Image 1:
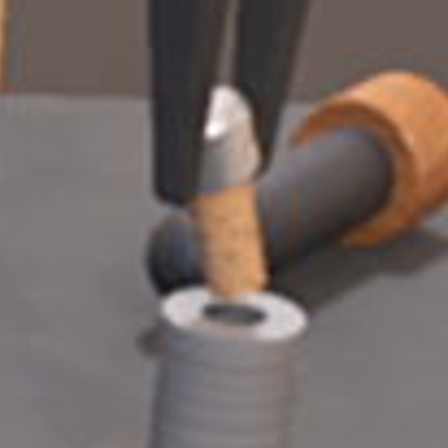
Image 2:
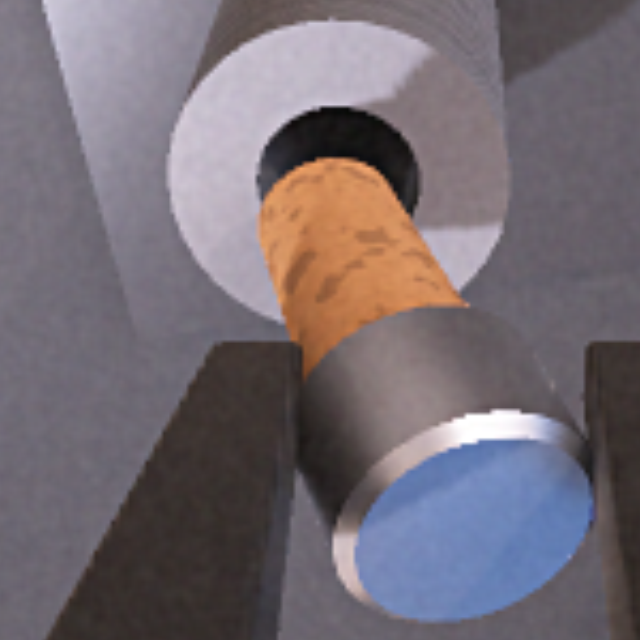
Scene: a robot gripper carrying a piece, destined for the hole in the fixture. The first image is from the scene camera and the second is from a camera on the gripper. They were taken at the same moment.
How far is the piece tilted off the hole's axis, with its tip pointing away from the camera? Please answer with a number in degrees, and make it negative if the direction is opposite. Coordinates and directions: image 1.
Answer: 10.9
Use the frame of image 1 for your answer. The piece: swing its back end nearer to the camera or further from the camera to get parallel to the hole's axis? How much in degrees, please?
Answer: Further, 10.9 degrees
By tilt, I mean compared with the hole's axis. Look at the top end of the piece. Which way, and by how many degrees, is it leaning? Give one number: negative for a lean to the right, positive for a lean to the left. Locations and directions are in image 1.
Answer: +17.0°
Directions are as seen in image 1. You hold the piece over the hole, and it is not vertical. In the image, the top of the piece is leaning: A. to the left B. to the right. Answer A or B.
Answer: A
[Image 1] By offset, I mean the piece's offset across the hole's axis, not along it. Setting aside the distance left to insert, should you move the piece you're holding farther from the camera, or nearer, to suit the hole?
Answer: Nearer
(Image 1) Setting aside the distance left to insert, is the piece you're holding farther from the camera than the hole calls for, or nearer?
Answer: Farther
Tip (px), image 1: [236, 283]
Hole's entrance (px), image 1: [234, 313]
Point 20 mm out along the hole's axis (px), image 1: [246, 204]
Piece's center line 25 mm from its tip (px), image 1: [209, 157]
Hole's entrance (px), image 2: [338, 182]
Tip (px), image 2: [326, 218]
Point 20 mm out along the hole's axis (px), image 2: [322, 305]
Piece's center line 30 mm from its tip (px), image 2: [453, 487]
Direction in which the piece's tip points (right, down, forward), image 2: [-0.30, -0.43, 0.85]
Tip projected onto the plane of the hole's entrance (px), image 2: [330, 189]
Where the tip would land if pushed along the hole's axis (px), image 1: [233, 312]
